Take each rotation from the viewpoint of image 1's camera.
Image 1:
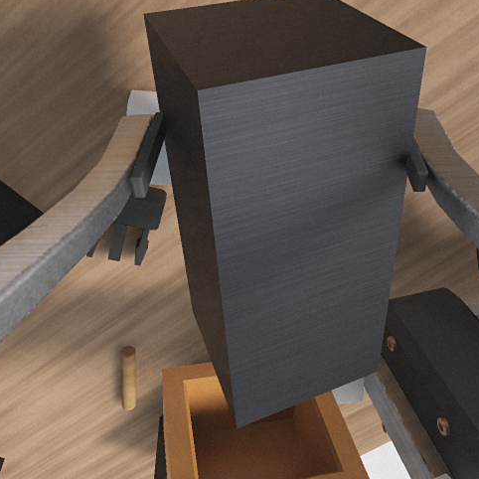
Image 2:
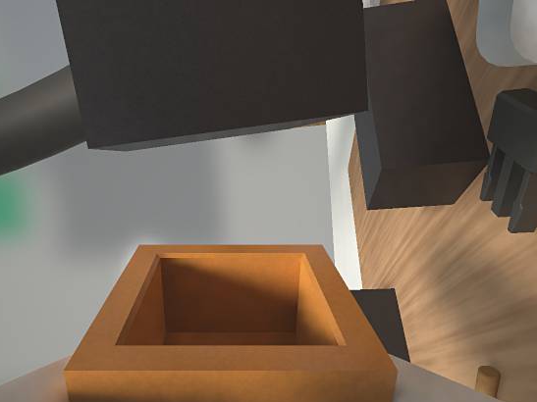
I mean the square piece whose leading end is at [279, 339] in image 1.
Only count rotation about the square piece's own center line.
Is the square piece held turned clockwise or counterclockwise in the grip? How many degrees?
22° counterclockwise
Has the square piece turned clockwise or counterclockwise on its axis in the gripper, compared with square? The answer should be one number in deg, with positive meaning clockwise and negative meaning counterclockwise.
-22
